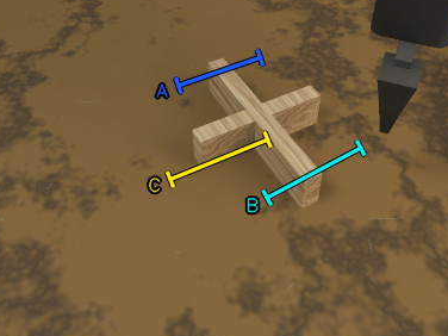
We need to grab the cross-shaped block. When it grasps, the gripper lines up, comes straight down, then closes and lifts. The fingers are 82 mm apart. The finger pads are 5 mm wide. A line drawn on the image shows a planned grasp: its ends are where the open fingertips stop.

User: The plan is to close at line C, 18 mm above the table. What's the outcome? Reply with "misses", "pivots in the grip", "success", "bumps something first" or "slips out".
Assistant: bumps something first
